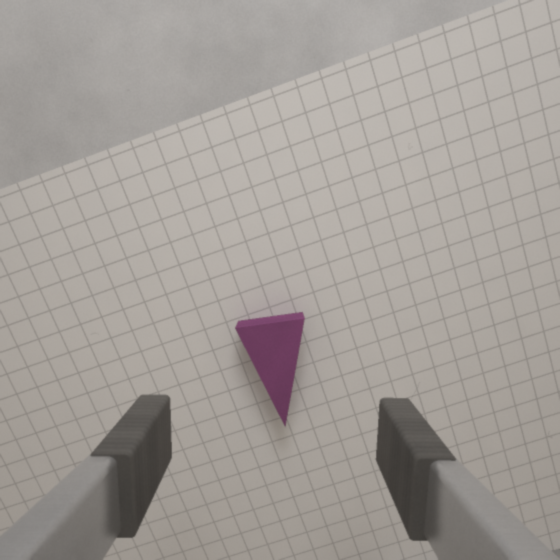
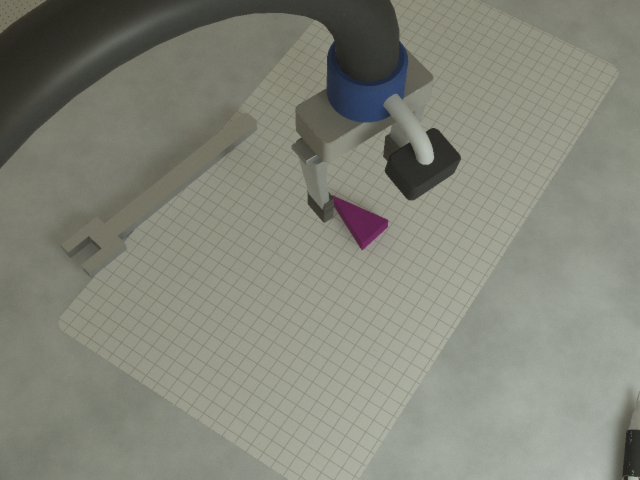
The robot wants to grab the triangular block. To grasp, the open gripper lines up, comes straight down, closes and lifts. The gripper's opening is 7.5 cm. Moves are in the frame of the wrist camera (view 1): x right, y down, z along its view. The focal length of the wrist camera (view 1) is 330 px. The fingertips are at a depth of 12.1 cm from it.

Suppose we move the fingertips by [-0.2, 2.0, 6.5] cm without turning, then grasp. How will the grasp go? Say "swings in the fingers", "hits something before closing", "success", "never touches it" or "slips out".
success

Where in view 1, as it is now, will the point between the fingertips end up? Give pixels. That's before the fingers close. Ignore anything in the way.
[272, 411]

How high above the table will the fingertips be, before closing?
0.5 cm
